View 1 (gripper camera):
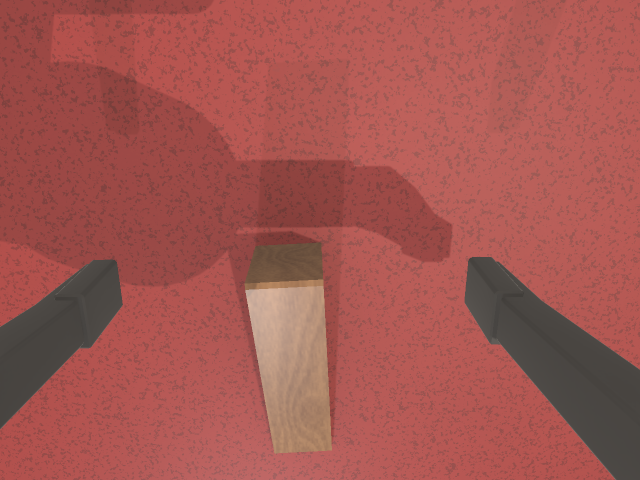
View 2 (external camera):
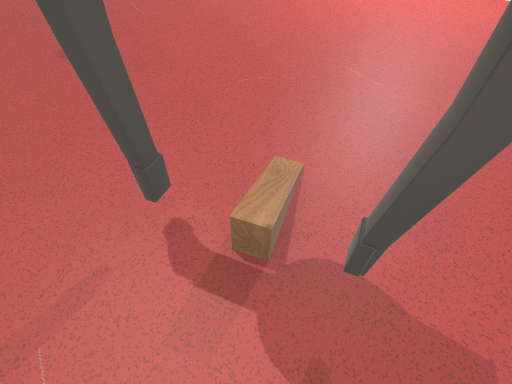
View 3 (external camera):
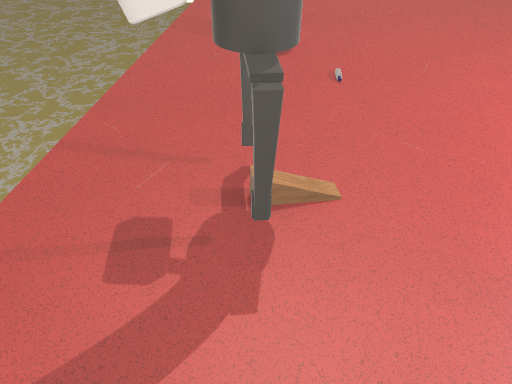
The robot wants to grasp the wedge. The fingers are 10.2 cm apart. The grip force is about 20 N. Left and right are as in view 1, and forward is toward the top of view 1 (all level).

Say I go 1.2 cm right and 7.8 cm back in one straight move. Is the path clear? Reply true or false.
true
